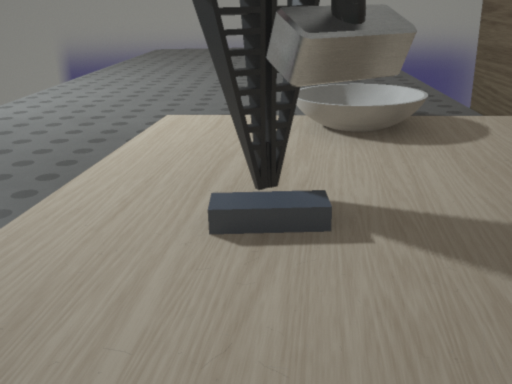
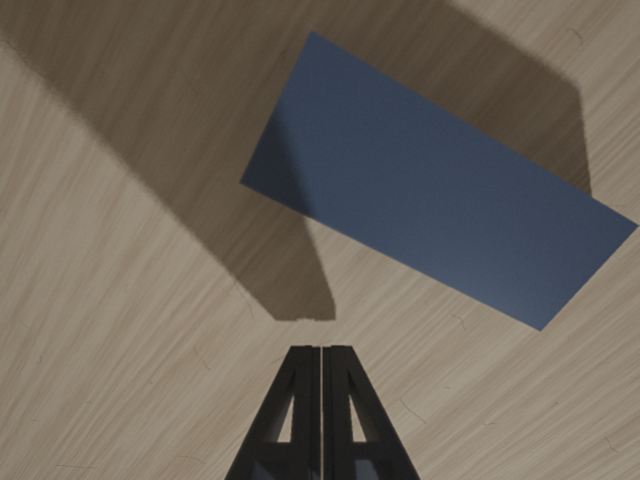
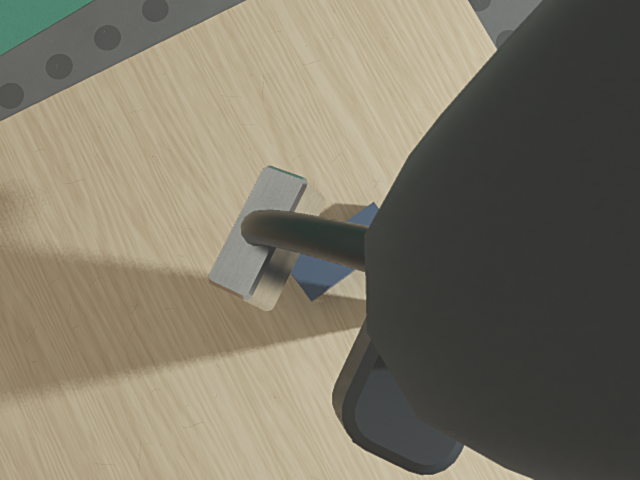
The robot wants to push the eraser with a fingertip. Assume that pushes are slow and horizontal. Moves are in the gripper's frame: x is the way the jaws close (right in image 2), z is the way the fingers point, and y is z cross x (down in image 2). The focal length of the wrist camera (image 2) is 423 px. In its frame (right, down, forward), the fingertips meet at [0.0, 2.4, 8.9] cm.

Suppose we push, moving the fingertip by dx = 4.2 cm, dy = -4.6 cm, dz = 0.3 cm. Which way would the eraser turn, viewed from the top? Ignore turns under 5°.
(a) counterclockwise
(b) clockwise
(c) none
a

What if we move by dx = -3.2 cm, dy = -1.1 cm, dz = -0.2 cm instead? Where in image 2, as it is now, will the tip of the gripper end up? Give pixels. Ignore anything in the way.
[157, 317]

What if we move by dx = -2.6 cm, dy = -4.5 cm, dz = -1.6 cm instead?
[116, 173]
